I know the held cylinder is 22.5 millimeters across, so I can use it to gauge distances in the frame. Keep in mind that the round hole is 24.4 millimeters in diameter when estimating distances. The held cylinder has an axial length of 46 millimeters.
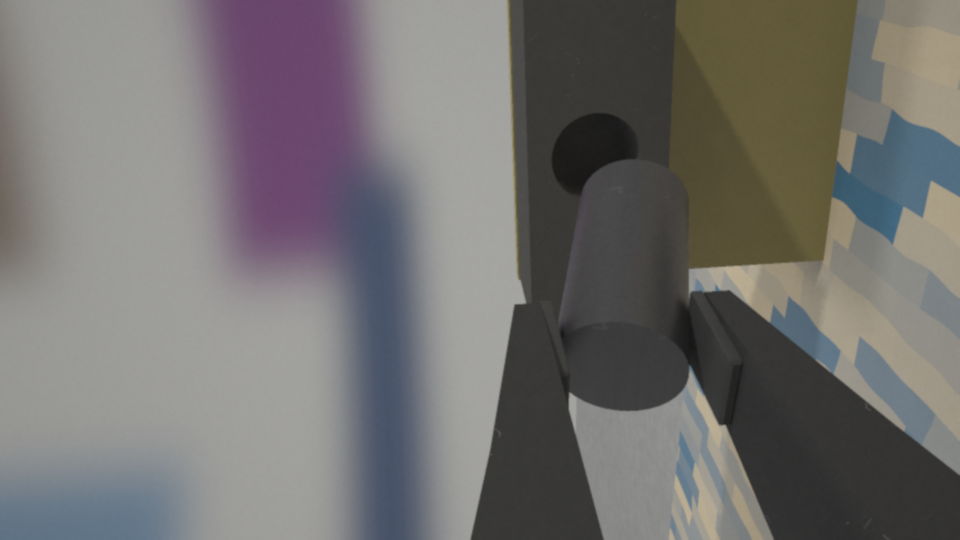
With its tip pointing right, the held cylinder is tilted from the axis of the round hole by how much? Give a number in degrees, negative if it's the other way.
14
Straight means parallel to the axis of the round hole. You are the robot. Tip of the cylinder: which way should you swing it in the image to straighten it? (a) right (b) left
b
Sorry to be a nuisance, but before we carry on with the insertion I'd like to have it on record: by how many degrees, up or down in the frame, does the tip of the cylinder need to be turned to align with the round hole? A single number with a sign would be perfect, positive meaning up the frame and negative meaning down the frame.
-21°
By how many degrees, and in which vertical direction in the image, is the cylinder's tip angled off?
21° up
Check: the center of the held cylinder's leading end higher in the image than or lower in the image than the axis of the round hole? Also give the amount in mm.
0 mm
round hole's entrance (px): (596, 158)
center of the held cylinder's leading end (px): (633, 204)
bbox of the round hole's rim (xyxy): [551, 112, 640, 201]
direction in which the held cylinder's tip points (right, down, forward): [0.21, -0.67, 0.72]
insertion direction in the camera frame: [-0.04, -0.36, 0.93]
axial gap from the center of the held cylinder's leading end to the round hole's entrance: 45 mm
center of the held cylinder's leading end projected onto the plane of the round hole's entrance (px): (593, 157)
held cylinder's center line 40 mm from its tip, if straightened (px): (693, 273)
